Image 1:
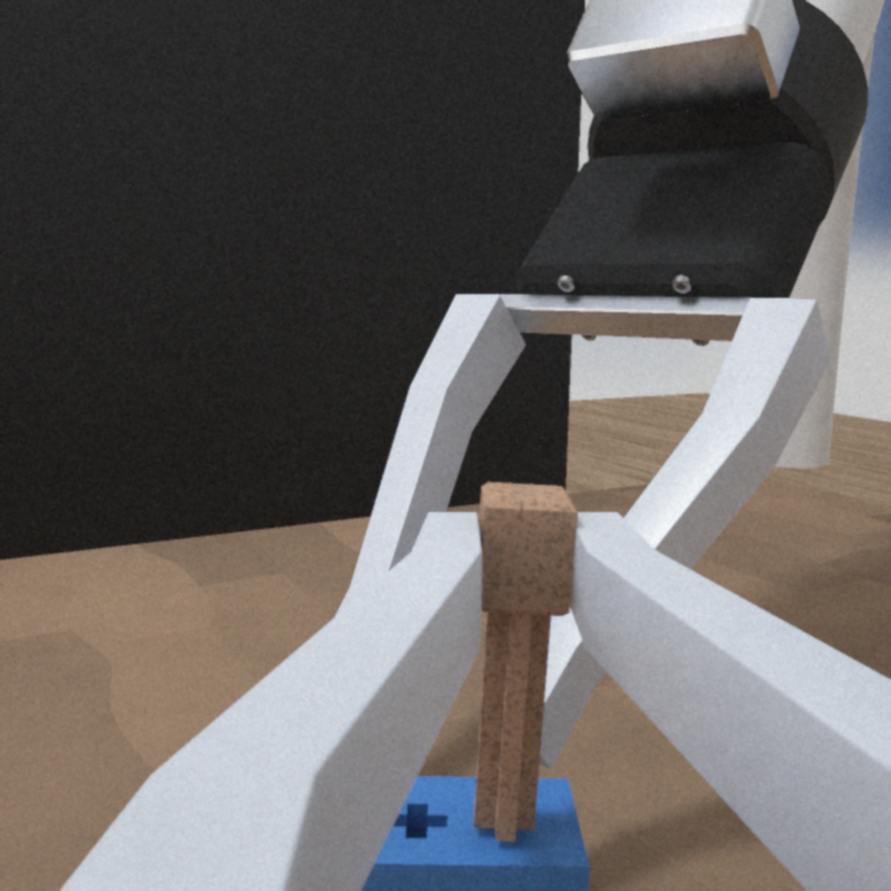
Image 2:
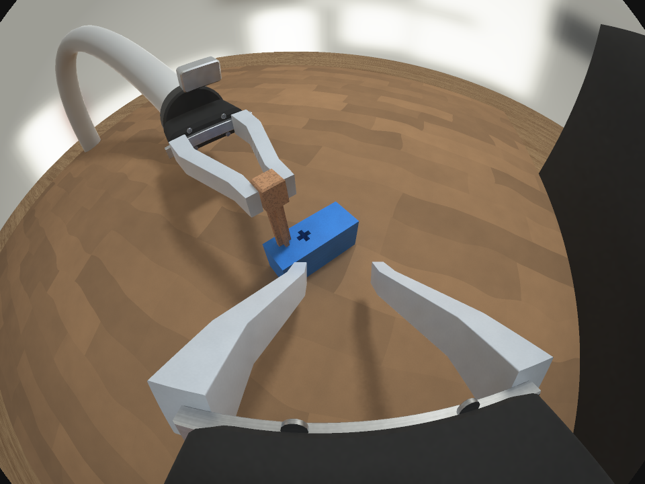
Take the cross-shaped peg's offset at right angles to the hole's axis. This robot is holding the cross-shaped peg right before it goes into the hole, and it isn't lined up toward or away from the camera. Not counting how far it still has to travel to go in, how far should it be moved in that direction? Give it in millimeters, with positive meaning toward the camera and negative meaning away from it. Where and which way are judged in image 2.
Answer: -3.9 mm
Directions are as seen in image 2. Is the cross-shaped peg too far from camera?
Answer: No
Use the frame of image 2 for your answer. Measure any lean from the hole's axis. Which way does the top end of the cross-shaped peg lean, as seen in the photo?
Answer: Left
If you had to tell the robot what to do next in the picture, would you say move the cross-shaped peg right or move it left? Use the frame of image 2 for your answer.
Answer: I'd say move it right.
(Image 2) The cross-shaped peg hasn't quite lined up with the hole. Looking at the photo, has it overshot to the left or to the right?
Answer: It has overshot to the left.
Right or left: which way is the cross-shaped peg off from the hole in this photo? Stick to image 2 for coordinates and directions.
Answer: It's off to the left.
